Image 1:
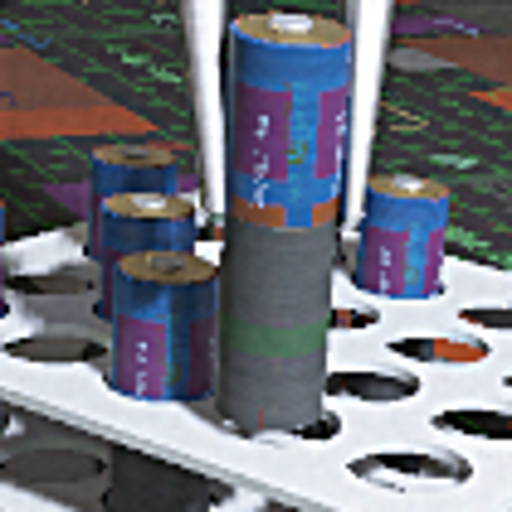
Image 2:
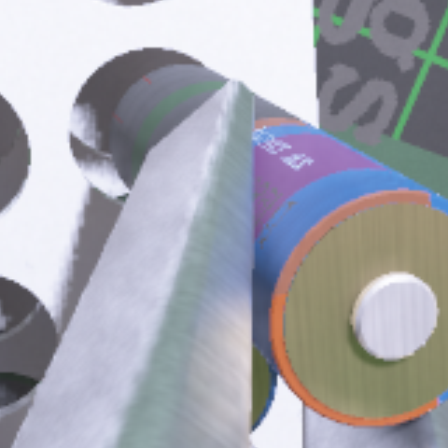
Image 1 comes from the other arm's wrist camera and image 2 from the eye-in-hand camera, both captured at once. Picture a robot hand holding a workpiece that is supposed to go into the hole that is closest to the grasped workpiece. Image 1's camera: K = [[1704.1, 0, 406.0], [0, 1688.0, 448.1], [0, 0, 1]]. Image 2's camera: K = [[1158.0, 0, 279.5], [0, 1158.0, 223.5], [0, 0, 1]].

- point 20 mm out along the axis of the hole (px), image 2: (179, 175)
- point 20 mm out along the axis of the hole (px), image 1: (288, 311)
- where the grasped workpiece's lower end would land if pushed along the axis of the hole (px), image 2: (177, 131)
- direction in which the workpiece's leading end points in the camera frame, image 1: [-0.09, 0.87, 0.49]
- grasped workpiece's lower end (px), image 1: (269, 407)
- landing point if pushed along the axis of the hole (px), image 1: (267, 425)
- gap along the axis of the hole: 3.3 mm
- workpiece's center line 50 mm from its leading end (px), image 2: (320, 253)
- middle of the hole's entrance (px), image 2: (153, 130)
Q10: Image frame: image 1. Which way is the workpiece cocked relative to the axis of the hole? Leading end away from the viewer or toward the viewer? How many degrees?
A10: away, 5 deg
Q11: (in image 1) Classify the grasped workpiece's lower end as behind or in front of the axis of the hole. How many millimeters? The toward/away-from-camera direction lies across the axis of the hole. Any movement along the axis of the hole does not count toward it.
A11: in front, 2.3 mm
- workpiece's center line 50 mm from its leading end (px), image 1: (285, 124)
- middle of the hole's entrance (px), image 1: (281, 421)
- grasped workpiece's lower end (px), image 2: (182, 137)
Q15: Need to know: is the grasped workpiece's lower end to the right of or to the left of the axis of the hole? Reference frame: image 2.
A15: right
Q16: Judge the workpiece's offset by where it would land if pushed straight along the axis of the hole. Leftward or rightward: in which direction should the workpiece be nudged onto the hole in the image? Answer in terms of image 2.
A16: Leftward
